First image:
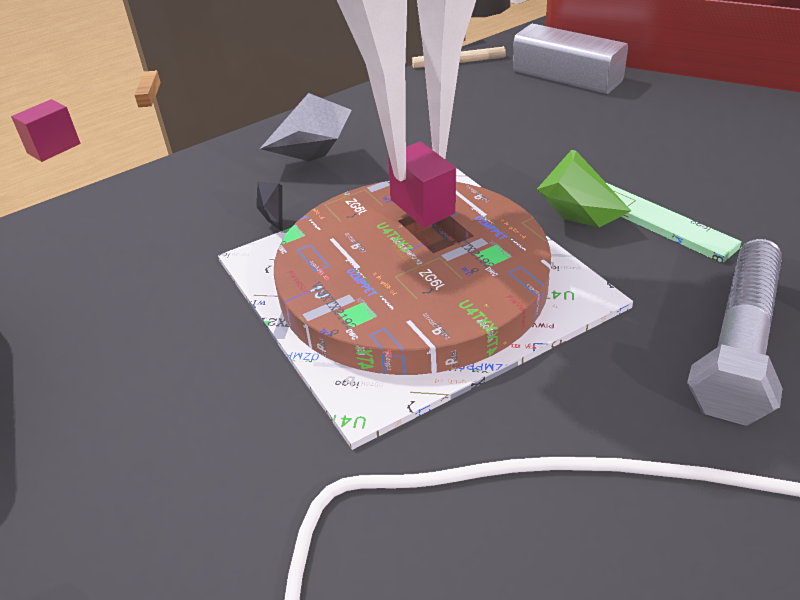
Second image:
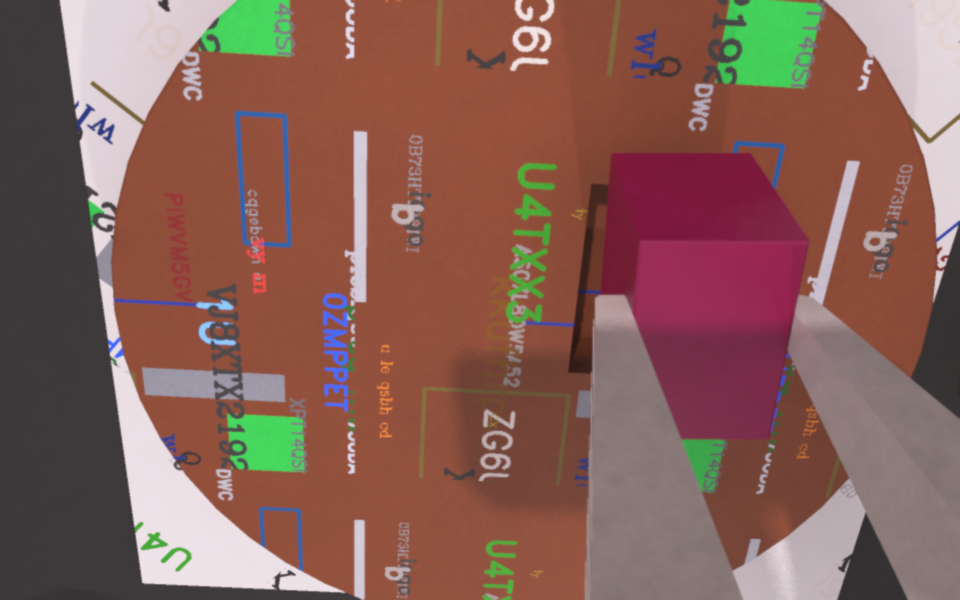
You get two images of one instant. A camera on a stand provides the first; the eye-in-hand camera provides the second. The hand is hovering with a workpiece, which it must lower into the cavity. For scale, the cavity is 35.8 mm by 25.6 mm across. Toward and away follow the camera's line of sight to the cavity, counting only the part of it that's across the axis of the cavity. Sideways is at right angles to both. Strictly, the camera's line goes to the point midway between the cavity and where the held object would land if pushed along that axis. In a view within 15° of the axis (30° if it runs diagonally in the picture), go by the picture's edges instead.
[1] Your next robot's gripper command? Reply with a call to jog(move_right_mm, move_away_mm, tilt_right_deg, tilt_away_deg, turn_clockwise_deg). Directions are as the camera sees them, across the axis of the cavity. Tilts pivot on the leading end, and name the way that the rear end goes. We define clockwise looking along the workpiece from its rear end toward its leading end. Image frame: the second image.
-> jog(-4.9, 10.2, 1, -3, 4)
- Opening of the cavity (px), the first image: (435, 228)
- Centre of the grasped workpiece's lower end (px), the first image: (422, 206)
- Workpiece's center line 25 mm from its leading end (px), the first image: (422, 167)
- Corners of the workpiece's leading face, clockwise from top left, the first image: (390, 200), (421, 186), (455, 213), (423, 228)
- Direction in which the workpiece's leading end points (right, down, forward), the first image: [0.03, 0.72, 0.69]
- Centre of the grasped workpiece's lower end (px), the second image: (669, 244)
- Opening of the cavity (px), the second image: (653, 287)
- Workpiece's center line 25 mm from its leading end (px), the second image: (702, 330)
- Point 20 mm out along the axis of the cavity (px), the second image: (675, 346)
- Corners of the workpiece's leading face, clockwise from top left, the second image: (610, 152), (750, 152), (722, 327), (597, 327)
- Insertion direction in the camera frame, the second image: [0.00, -0.46, 0.89]
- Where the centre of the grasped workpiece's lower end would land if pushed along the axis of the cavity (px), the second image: (661, 225)
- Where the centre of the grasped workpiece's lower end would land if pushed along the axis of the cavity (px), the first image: (423, 218)
